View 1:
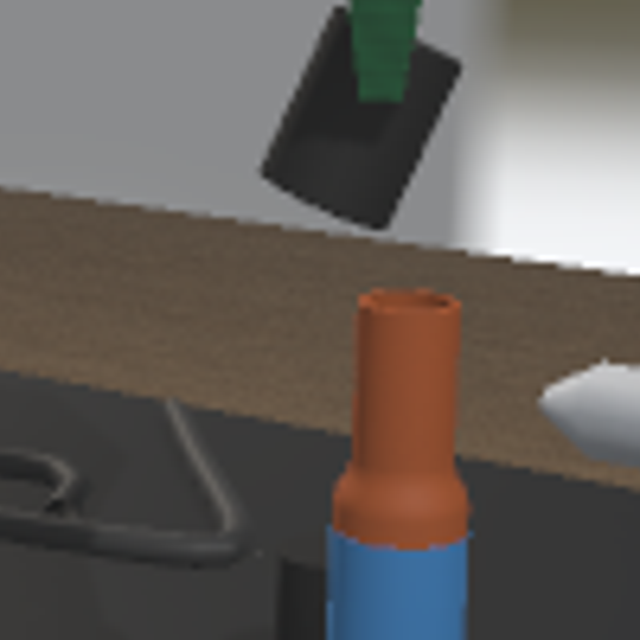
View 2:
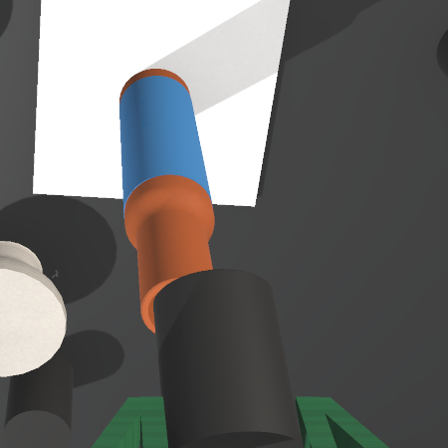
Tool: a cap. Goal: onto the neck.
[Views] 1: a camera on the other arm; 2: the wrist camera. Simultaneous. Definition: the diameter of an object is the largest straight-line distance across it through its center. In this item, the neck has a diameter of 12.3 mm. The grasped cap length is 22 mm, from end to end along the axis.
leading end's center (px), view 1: (322, 201)
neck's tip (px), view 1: (409, 300)
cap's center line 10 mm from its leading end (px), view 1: (357, 125)
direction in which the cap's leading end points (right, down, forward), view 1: [-0.42, 0.91, 0.05]
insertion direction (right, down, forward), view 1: [-0.04, 1.00, 0.07]
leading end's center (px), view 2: (213, 299)
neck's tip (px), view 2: (180, 310)
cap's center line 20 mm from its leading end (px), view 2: (233, 441)
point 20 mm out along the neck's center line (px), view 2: (191, 406)
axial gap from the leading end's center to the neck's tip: 10.8 mm
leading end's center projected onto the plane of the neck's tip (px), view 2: (205, 253)
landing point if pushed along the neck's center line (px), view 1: (319, 290)
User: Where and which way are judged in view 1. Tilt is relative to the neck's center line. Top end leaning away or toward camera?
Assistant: away
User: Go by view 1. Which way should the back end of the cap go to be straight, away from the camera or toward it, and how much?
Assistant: Toward the camera, 1.7 degrees.
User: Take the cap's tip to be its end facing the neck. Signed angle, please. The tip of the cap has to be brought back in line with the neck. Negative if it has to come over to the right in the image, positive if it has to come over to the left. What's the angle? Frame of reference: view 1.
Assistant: -22.4°
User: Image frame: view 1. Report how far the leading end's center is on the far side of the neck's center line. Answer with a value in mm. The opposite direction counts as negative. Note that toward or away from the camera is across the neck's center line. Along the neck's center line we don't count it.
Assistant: 3.8
